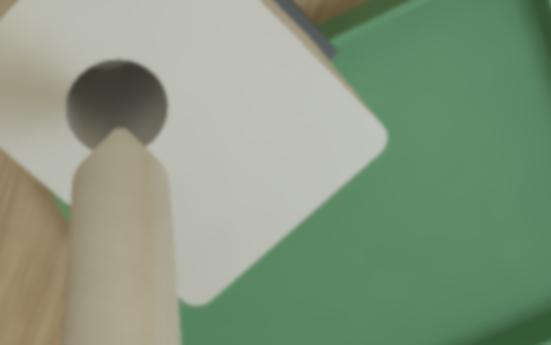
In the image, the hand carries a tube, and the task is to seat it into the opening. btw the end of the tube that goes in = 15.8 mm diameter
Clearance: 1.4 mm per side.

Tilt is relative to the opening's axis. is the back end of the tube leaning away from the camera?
yes
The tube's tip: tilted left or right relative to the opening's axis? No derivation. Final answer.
right
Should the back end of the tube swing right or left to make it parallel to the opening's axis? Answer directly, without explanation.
right
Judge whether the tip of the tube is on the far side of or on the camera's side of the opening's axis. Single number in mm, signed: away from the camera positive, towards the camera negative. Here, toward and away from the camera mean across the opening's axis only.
+2.1
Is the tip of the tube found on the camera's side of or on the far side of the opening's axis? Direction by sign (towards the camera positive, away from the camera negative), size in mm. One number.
-2.1
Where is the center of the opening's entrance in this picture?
[116, 108]
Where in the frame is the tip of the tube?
[120, 137]
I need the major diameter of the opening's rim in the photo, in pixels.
103
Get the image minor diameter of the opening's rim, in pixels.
96
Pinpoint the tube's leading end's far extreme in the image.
[122, 147]
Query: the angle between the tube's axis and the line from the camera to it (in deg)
34
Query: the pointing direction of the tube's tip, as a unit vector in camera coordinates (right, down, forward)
[0.00, -0.59, 0.81]
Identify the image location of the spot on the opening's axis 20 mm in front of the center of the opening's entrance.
[123, 151]
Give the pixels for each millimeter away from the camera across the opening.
5.2
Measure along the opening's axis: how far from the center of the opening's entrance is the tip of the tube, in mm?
9.0 mm
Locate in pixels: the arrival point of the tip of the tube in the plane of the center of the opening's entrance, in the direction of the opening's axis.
[118, 119]
